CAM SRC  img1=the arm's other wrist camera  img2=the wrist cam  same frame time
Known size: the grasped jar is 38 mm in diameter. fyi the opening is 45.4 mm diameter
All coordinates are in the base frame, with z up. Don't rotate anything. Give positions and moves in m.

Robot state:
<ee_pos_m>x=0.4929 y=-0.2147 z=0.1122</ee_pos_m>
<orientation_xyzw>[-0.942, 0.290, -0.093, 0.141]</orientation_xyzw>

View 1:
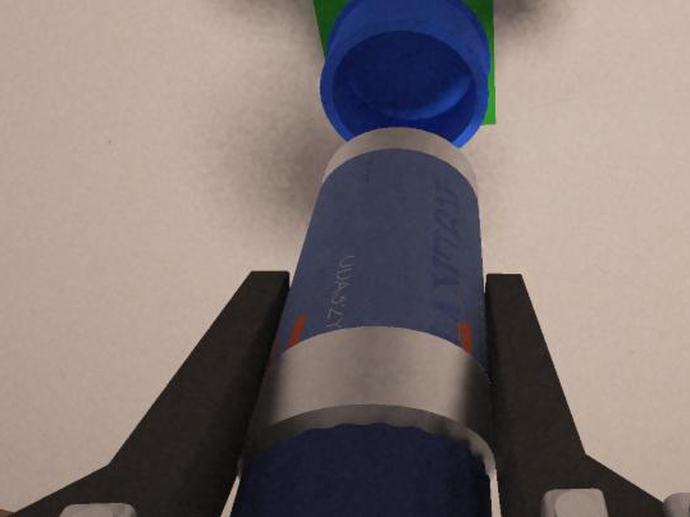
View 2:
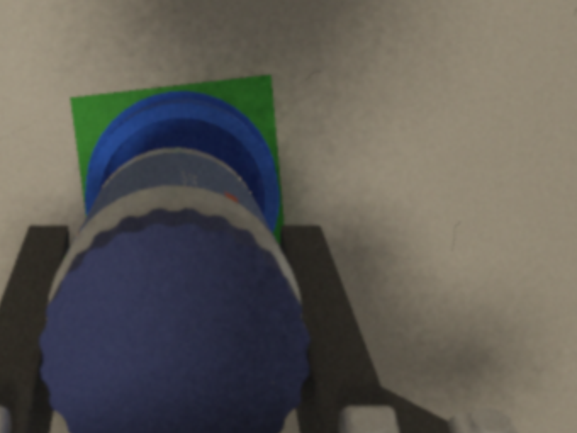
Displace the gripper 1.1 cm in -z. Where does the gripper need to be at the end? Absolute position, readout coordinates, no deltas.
x=0.4929 y=-0.2147 z=0.1012
